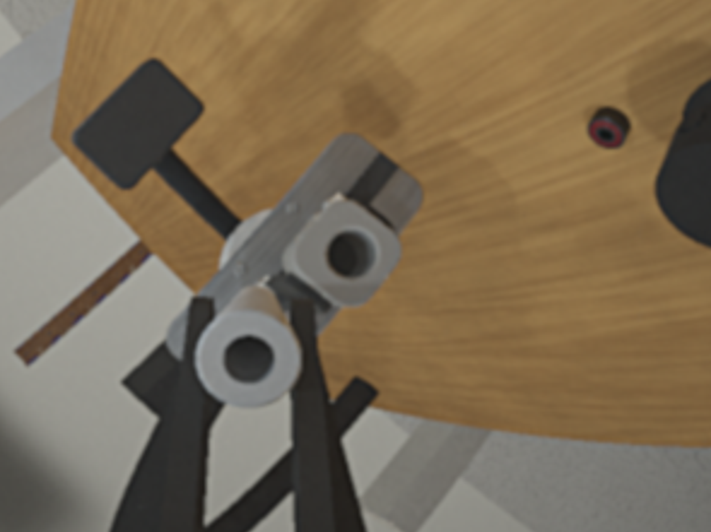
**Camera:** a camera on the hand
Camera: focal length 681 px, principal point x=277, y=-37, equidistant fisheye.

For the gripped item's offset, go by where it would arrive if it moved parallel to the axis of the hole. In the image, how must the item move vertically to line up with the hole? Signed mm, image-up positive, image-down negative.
+13.9 mm
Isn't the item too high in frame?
No
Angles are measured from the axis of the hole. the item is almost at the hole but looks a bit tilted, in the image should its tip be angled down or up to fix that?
its tip should be angled down.
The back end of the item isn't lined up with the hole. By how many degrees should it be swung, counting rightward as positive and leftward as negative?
+3°
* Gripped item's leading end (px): x=255, y=307
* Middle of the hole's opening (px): x=352, y=253
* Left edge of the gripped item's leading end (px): x=232, y=307
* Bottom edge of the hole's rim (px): x=353, y=278
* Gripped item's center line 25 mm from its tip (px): x=254, y=314
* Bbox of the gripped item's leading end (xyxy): [232, 285, 278, 329]
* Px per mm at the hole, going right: 3.8
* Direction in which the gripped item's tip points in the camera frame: [-0.02, 0.43, 0.90]
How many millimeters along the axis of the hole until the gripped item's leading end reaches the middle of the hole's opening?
Unclear from nearly end-on: roughly 0 to 8 mm. A side view would help.
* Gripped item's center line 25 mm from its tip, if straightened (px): x=261, y=310
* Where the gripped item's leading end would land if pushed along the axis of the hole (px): x=255, y=307
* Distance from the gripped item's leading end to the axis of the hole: 28.7 mm
